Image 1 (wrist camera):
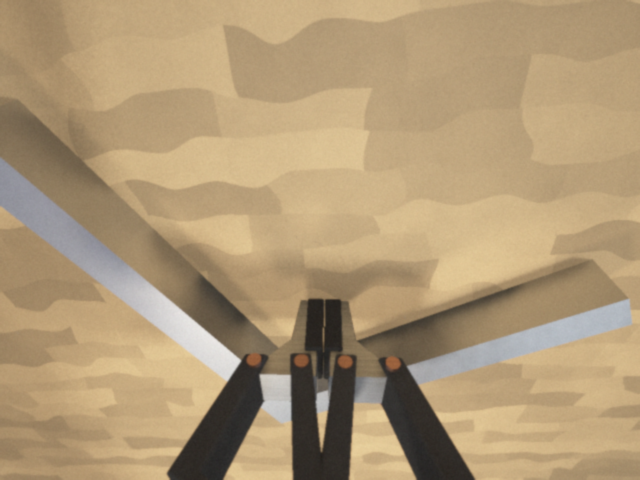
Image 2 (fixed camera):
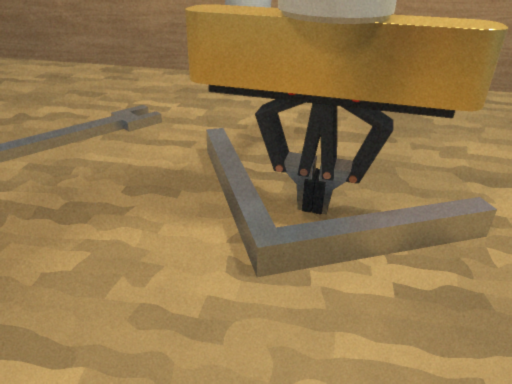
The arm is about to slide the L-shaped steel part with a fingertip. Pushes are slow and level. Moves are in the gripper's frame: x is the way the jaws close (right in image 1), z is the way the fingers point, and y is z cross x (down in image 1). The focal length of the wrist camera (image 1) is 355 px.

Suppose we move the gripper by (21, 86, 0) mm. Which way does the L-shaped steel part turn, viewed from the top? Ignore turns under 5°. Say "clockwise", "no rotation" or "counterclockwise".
clockwise

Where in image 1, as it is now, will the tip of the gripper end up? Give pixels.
(361, 422)

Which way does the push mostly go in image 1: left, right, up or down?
down

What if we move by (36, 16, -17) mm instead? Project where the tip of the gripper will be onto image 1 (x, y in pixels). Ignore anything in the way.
(416, 376)

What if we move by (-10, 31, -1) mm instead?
(301, 360)
